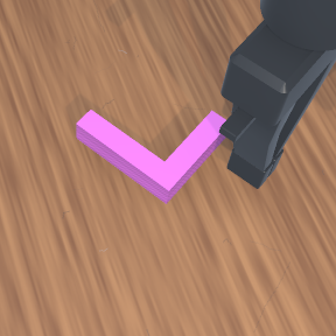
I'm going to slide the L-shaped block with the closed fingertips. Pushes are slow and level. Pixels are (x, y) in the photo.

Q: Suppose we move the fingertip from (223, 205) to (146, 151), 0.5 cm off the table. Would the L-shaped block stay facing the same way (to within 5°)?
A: Yes

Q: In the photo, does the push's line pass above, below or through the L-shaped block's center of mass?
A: Through it

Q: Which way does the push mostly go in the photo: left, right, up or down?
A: left
